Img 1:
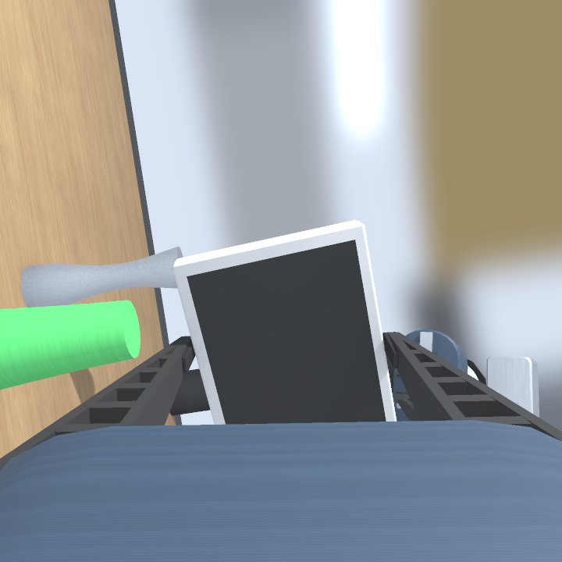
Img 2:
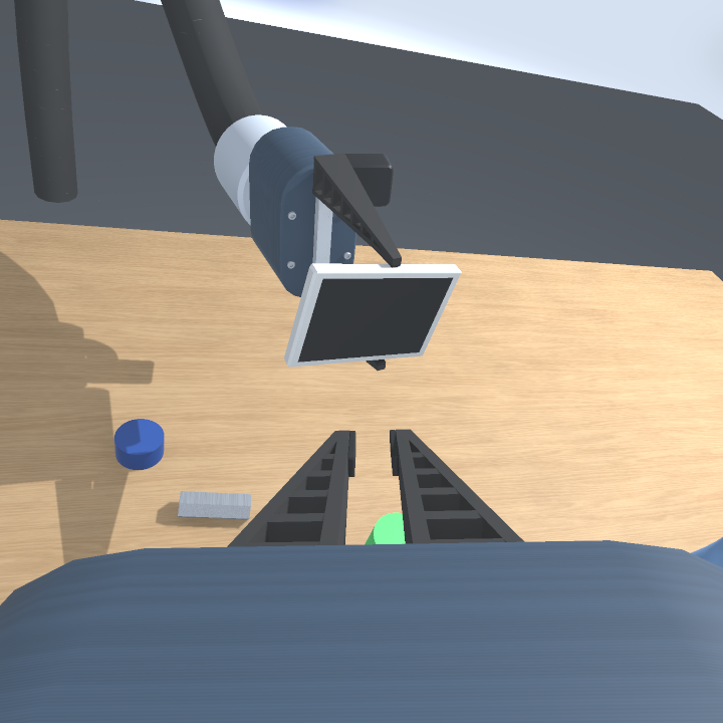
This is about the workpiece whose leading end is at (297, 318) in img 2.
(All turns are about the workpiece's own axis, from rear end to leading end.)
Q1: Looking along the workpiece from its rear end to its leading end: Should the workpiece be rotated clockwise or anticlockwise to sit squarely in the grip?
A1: Clockwise

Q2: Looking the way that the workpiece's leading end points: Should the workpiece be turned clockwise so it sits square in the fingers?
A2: Yes

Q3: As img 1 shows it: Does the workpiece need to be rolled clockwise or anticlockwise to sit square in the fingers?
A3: Clockwise

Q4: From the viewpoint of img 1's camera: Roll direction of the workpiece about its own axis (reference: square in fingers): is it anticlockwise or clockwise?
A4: Anticlockwise
